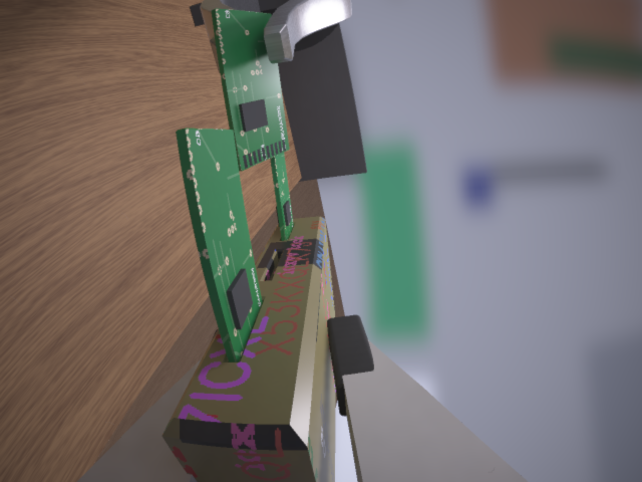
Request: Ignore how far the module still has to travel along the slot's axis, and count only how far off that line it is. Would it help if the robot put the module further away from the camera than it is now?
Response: No

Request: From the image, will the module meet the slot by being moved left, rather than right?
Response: Yes

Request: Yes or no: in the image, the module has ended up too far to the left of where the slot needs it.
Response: No

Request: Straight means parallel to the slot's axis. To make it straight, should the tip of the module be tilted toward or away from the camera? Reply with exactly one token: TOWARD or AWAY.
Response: TOWARD

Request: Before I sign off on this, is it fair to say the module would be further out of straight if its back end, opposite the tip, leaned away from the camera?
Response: No

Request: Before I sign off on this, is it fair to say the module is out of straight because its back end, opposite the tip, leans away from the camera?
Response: No

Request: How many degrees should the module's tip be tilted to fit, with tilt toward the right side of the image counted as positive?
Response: -2°
